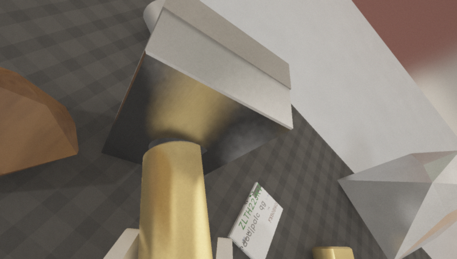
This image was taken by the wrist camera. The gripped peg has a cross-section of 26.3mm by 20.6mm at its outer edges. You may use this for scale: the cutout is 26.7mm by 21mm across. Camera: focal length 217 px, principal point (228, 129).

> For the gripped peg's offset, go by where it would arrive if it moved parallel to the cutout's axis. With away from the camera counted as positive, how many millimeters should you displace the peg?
2.6 mm
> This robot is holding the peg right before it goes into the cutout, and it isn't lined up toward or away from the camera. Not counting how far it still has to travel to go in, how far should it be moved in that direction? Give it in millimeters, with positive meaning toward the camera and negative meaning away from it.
-2.6 mm
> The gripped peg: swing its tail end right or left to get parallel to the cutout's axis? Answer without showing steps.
left
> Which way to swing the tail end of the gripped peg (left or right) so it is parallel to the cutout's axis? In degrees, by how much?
left, 14°
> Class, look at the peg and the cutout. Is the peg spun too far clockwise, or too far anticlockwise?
anticlockwise
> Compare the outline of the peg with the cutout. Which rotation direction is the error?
Counterclockwise
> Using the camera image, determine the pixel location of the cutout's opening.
(179, 153)
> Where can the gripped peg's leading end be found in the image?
(176, 155)
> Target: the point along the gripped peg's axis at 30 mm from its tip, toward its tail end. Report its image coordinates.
(179, 233)
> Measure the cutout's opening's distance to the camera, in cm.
9.8 cm
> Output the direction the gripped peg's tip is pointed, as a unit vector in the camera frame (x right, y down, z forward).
[-0.17, -0.82, 0.54]
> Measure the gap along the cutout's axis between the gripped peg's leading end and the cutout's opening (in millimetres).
2.5 mm
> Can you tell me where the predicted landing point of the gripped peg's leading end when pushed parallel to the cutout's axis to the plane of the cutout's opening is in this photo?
(177, 150)
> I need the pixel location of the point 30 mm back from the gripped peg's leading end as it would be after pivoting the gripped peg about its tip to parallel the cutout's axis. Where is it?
(158, 234)
